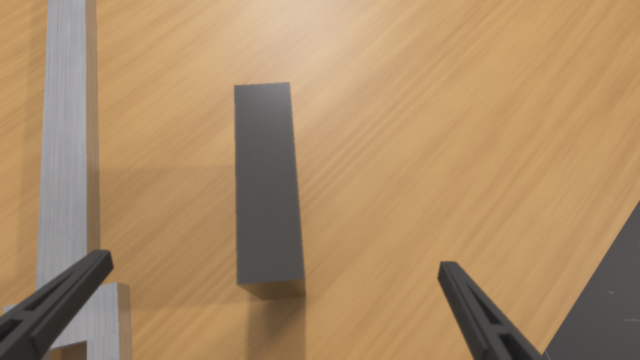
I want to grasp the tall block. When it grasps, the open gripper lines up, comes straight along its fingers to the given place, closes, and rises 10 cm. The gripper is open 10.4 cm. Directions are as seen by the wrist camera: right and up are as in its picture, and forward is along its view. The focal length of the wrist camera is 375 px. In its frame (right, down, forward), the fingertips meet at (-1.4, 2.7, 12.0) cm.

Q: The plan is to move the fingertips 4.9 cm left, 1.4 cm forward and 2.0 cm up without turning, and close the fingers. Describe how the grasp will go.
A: A finger hits the tall block on the way in.
